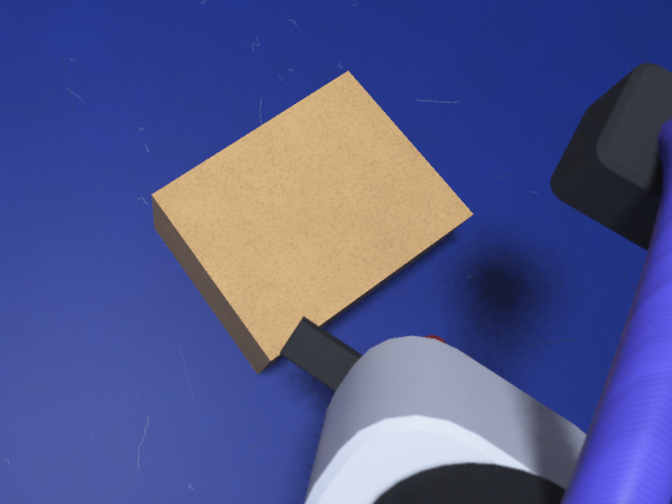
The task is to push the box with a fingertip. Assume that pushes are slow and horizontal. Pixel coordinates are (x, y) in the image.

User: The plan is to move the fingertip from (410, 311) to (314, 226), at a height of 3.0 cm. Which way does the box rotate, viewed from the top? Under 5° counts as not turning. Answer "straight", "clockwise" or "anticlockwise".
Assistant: straight
